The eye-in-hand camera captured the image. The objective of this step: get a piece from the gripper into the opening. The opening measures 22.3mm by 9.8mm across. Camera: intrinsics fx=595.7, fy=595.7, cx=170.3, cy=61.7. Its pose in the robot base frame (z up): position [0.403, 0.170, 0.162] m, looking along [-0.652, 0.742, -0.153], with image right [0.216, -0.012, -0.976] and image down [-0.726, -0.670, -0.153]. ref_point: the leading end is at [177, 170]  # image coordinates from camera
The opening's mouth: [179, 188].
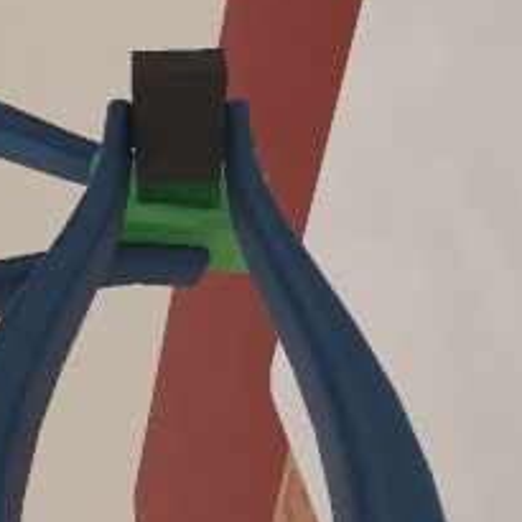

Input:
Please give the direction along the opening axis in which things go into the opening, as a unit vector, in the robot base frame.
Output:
[-1.00, 0.00, -0.06]
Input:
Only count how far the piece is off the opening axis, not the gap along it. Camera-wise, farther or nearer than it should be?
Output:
Nearer
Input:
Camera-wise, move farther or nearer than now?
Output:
Farther
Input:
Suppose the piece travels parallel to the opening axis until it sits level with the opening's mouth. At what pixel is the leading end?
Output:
[172, 191]
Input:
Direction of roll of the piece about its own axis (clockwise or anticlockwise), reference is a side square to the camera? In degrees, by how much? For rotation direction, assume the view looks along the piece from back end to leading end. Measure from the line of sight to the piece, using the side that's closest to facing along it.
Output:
4 degrees anticlockwise
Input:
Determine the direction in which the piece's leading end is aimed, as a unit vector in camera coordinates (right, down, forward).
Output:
[0.00, 0.80, 0.60]
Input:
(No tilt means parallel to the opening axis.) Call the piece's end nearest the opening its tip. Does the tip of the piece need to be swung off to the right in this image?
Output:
No.
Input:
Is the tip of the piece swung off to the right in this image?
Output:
Yes.
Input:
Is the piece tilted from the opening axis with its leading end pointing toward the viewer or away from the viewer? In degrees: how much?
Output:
3 degrees toward
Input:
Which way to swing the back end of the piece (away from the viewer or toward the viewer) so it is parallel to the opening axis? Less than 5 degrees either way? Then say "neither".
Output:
neither
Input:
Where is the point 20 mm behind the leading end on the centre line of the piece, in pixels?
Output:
[178, 110]
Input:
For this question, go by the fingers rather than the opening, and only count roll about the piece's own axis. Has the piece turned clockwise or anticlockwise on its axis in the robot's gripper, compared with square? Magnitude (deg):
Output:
4 degrees anticlockwise
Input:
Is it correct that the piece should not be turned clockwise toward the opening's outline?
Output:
No
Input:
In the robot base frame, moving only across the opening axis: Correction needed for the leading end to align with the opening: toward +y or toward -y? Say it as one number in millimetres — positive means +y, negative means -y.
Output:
+1
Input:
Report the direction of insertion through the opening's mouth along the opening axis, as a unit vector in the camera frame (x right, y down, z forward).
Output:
[-0.16, 0.73, 0.66]
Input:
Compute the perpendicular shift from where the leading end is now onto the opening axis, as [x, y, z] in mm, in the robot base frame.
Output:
[0.1, 1.2, -2.0]
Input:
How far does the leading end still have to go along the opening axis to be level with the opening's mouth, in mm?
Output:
9 mm
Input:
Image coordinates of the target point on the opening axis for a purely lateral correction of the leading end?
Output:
[185, 167]
